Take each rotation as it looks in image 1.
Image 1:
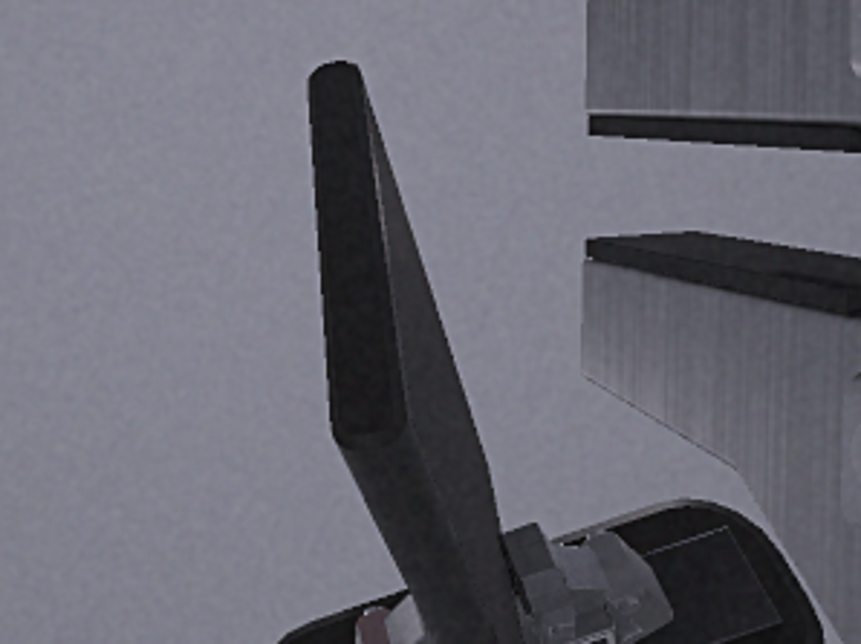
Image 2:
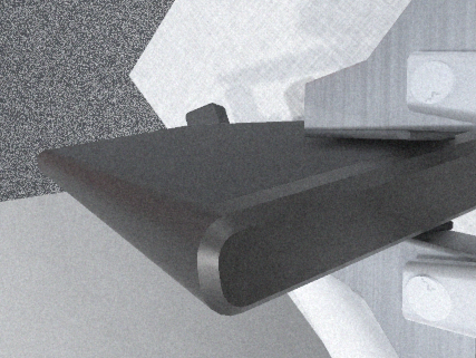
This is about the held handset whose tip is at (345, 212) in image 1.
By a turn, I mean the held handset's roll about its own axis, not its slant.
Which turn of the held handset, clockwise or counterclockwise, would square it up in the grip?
Counterclockwise
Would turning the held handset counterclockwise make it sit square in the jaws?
Yes
